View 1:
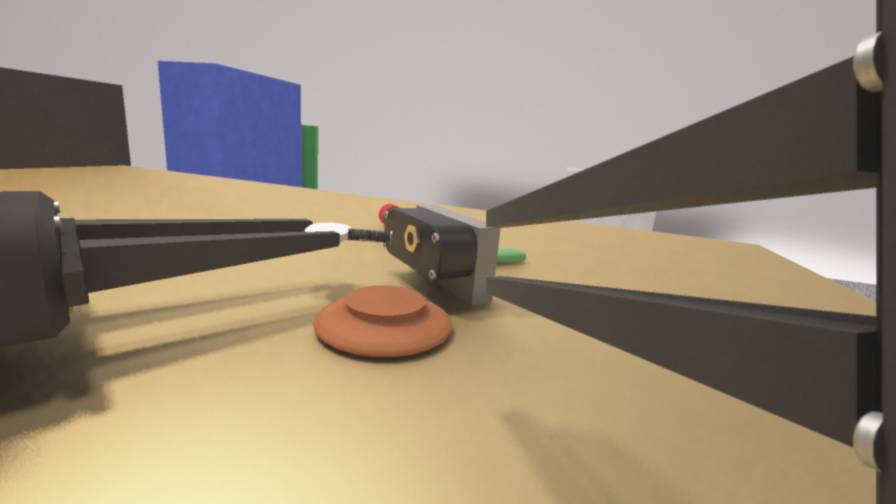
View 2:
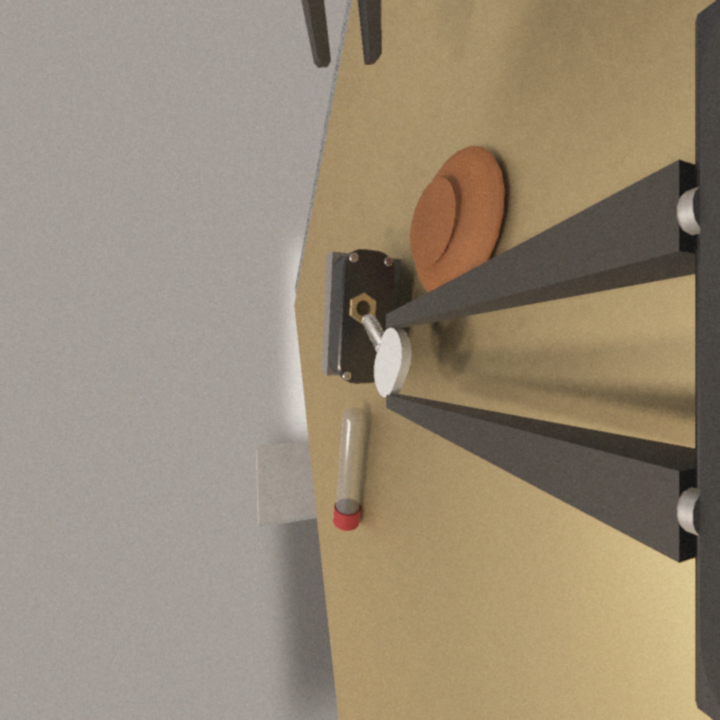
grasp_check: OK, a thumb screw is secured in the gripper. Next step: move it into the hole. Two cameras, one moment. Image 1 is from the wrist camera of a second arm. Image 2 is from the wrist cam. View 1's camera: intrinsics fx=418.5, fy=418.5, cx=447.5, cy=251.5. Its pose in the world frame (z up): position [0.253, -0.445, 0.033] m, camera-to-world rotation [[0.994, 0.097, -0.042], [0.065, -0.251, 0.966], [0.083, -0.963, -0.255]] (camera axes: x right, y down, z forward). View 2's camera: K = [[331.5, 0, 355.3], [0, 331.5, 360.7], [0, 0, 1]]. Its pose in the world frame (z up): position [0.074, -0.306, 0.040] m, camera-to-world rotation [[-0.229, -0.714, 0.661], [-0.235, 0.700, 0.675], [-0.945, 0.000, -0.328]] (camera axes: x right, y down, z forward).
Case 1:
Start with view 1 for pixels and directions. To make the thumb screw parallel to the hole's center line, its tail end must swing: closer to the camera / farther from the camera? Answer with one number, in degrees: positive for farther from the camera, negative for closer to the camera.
-27

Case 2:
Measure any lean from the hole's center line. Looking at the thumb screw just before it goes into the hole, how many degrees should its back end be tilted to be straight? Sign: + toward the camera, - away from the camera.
+27°

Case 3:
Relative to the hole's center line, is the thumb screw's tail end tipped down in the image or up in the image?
Up

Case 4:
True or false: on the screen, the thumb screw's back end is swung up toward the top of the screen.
True

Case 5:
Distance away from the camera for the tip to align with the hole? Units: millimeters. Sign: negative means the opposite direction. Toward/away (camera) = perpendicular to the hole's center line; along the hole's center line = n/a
-5.7

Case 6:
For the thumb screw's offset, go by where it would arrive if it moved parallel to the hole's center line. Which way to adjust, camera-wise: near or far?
Near.
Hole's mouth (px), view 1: (410, 239)
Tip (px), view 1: (391, 237)
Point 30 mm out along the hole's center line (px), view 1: (362, 241)
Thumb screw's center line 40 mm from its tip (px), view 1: (324, 232)
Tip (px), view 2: (368, 319)
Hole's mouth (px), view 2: (363, 308)
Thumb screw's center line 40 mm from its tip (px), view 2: (393, 366)
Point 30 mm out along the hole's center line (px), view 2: (384, 310)
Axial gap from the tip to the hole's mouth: 9.5 mm
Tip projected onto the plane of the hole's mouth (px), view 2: (362, 318)
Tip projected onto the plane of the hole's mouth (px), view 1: (406, 236)

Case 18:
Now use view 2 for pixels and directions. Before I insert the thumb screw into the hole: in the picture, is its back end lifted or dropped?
Dropped

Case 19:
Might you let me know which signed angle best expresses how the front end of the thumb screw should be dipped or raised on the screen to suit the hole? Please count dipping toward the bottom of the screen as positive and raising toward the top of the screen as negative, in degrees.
+28°
